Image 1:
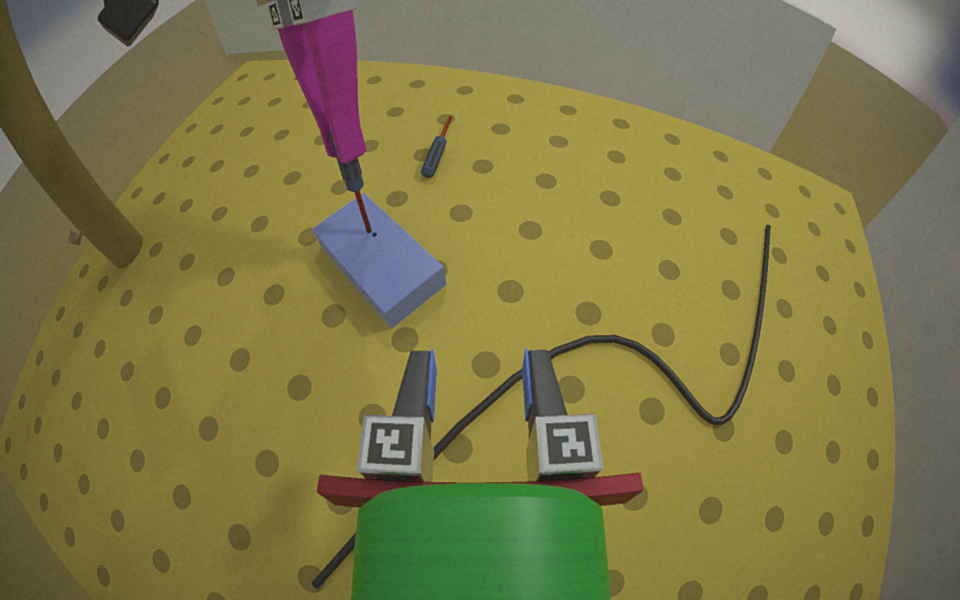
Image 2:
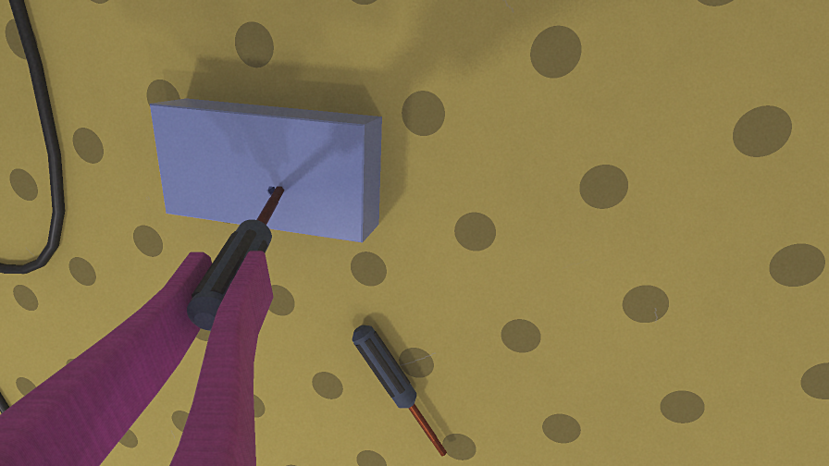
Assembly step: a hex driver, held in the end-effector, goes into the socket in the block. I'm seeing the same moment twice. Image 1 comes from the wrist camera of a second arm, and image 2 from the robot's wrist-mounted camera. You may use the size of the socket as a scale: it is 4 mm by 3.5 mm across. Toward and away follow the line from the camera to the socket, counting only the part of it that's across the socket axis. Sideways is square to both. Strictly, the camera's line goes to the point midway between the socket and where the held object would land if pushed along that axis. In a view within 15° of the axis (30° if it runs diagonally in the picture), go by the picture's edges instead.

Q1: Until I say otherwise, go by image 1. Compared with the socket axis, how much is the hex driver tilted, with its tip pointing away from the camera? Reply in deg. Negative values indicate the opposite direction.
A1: -16
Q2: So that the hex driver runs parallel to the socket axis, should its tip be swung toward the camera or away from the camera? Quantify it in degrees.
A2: away, 16°
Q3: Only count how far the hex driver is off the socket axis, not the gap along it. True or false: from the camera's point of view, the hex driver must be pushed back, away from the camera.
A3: False
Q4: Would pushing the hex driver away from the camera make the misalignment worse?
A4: Yes
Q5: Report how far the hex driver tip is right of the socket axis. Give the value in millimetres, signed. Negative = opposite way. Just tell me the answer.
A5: -2
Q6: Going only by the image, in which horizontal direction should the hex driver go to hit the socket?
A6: Rightward
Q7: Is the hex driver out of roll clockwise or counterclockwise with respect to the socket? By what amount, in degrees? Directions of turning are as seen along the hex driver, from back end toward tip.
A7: Unclear from this view: probably between 19° clockwise and 9° counterclockwise. A closer look or another angle would help.
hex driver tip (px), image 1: [369, 231]
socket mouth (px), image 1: [374, 234]
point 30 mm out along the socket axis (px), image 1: [363, 204]
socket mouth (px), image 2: [271, 190]
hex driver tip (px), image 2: [279, 189]
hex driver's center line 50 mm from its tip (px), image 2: [240, 259]
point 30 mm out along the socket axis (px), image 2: [226, 215]
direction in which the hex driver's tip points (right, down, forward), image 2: [-0.01, -0.49, 0.87]
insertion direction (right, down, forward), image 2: [0.23, -0.35, 0.91]
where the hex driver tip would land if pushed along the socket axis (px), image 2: [280, 189]
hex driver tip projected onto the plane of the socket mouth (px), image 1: [369, 232]
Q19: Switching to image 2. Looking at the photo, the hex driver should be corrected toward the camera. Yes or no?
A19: No
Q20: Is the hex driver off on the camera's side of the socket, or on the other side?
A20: the camera's side
